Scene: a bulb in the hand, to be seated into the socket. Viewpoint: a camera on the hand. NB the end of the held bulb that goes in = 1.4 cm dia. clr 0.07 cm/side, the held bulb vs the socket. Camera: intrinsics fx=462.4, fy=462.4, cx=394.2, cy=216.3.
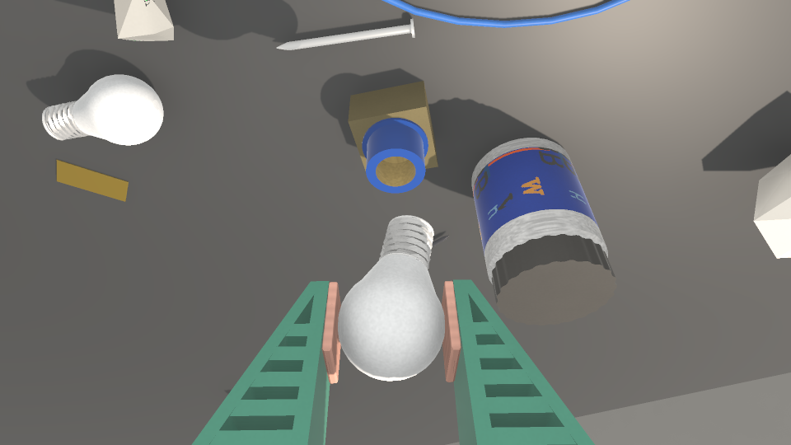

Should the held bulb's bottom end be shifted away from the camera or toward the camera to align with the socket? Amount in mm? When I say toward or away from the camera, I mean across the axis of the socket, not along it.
16.9 mm away
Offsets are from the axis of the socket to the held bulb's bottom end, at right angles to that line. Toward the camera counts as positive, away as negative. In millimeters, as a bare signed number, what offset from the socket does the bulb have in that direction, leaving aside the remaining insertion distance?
16.9
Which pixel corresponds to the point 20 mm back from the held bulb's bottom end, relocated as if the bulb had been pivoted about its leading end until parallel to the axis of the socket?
(413, 286)
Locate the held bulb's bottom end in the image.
(411, 229)
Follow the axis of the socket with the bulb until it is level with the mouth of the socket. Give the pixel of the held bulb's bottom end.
(406, 135)
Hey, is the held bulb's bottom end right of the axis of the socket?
yes
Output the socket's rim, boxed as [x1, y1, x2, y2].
[375, 156, 415, 186]
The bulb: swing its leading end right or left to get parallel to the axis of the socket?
left
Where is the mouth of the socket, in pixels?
(395, 171)
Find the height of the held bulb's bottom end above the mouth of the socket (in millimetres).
44.2
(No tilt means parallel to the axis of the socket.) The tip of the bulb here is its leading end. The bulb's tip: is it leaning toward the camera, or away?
toward
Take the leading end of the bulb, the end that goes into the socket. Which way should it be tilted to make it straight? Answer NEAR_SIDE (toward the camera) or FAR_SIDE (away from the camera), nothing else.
FAR_SIDE
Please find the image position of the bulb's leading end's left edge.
(388, 226)
